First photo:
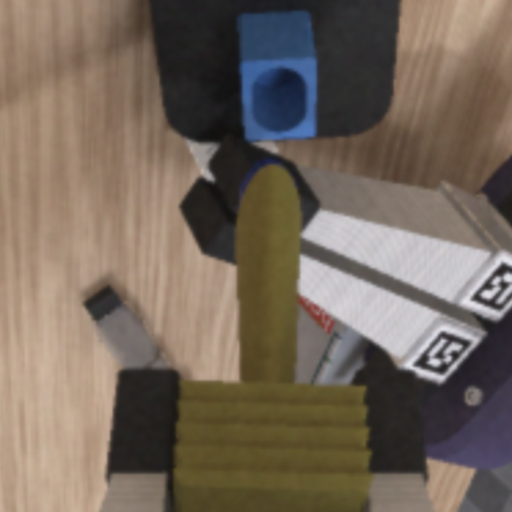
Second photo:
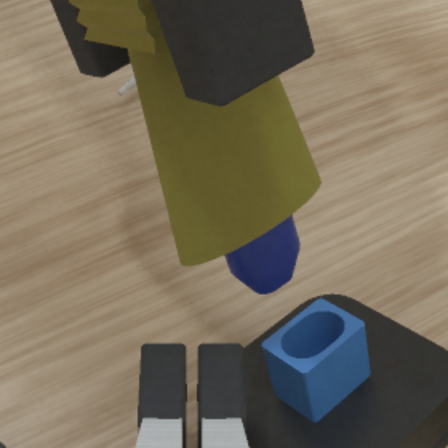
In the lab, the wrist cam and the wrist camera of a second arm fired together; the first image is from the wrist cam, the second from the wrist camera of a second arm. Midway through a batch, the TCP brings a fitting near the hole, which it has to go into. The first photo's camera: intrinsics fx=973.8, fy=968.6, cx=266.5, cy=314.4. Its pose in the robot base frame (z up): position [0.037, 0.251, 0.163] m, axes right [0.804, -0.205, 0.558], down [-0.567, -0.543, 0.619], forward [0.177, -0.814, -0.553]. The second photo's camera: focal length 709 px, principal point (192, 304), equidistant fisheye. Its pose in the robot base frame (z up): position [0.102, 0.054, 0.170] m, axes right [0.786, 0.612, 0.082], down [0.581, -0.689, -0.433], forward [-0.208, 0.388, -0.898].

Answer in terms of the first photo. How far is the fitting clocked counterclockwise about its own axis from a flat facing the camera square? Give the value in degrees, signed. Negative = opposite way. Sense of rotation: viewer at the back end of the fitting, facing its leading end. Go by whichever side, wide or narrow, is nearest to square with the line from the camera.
-3

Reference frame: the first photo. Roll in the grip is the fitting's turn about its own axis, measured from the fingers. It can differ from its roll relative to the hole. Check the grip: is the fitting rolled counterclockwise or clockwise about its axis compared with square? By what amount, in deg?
clockwise, 3°

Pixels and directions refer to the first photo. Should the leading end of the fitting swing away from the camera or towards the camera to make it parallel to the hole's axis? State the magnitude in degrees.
away, 1°

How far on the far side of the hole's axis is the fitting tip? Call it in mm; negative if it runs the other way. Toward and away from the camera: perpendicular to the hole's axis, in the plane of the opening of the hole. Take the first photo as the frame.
+4.5

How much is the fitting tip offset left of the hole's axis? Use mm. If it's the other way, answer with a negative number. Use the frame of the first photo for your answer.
+3.5

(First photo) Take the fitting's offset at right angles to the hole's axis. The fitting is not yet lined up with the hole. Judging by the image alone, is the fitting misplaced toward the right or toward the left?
Toward the left

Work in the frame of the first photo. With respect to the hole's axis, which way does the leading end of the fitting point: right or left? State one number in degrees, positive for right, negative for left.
+3

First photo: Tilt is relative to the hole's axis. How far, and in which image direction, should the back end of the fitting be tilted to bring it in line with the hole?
3° to the right

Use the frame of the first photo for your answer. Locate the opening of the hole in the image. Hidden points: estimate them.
(279, 100)

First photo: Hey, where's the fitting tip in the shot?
(267, 177)

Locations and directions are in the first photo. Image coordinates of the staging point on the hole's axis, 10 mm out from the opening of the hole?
(282, 134)

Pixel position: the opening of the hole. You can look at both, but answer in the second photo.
(312, 334)

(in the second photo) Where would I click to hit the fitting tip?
(272, 280)

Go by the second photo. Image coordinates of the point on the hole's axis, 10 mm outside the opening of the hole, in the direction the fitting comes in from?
(305, 298)

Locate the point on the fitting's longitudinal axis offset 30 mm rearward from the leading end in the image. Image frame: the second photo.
(230, 147)

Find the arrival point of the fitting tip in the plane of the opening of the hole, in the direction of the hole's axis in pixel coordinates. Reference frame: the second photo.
(286, 339)

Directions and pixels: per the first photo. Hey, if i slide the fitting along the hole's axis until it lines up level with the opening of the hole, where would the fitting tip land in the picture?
(263, 121)

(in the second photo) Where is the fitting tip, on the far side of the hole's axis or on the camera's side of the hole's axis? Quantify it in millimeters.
0.0 mm
